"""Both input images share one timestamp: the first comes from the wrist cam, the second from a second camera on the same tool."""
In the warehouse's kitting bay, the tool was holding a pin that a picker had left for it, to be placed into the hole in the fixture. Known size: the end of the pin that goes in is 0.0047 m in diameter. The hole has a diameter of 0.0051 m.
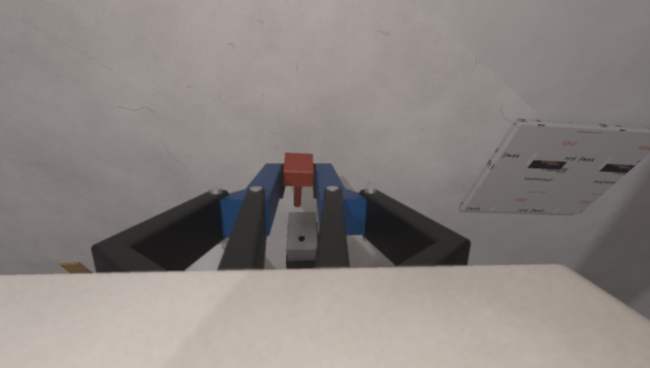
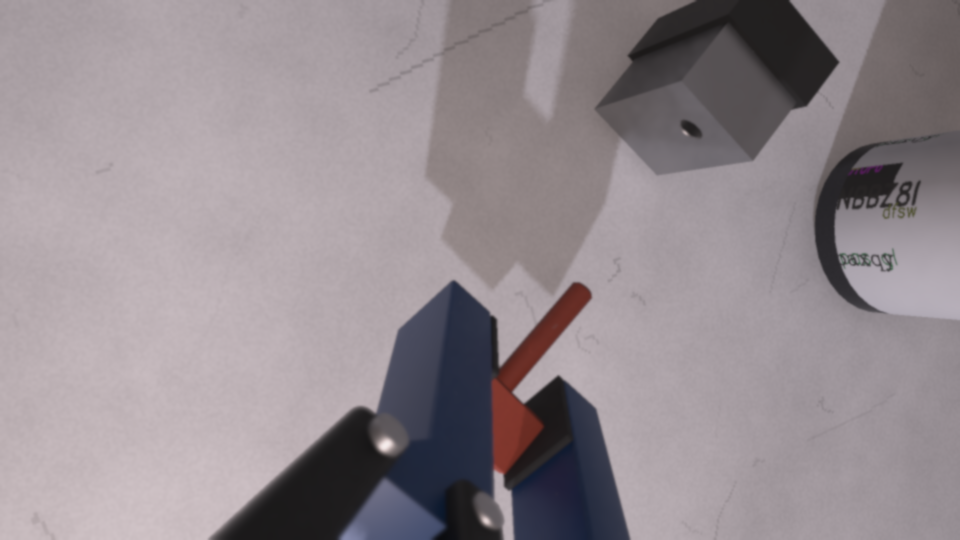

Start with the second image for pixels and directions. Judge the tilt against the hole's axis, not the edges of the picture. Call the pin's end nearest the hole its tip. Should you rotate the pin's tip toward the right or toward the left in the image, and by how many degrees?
Toward the left, 3°

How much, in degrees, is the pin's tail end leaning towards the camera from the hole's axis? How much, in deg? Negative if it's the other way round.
1

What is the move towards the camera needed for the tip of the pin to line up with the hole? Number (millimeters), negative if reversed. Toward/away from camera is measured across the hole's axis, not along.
-0.6

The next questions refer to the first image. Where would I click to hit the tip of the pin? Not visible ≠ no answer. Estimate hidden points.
x=297, y=205

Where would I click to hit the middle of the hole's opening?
x=301, y=238

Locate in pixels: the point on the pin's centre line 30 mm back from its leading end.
x=298, y=170

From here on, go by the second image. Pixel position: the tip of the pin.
x=584, y=288

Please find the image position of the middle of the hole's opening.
x=690, y=129

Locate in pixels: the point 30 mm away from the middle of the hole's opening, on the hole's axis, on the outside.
x=602, y=242

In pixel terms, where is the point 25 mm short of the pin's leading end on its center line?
x=499, y=387

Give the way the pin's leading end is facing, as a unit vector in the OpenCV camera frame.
[0.65, -0.72, 0.23]

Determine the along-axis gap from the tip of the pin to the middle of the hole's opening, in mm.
39.7 mm

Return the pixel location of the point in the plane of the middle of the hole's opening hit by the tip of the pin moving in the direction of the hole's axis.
x=701, y=136

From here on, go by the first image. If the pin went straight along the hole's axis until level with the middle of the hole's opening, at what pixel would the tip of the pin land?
x=298, y=240
